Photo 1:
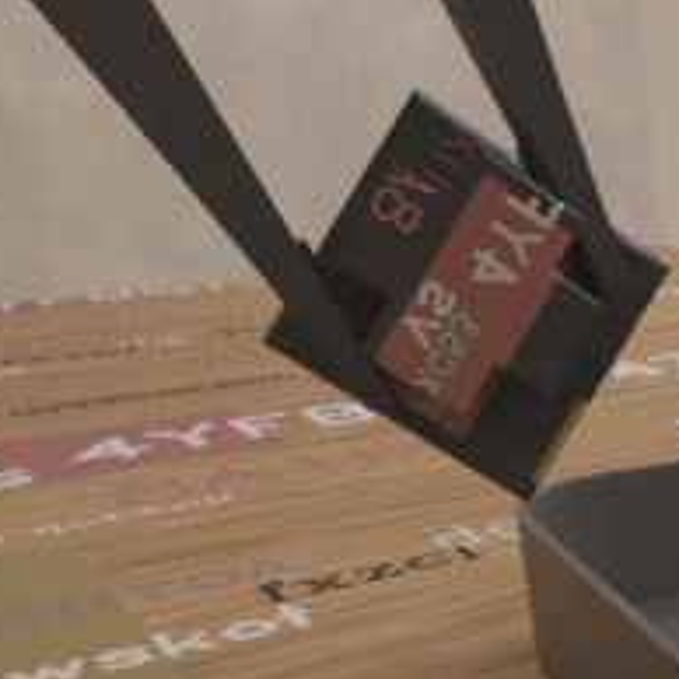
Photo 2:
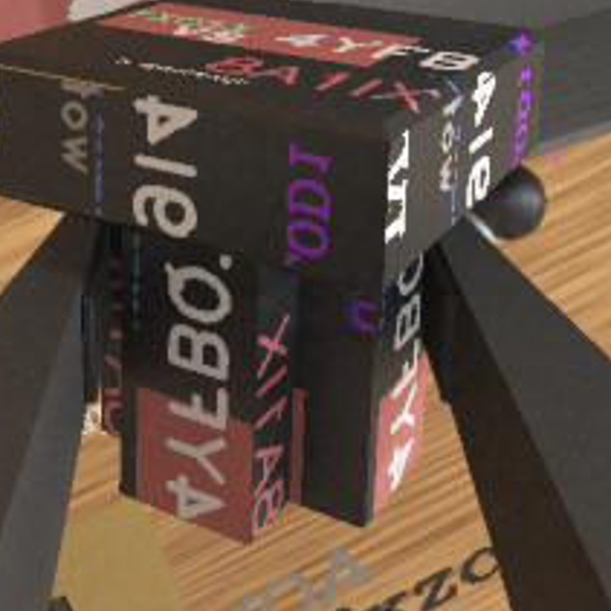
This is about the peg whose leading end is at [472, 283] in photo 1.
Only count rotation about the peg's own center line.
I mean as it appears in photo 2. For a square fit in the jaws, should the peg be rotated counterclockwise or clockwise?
Counterclockwise
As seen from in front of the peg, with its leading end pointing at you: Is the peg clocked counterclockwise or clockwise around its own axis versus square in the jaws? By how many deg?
Counterclockwise, 30°
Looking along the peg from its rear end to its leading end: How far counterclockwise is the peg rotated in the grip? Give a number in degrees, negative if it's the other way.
-30
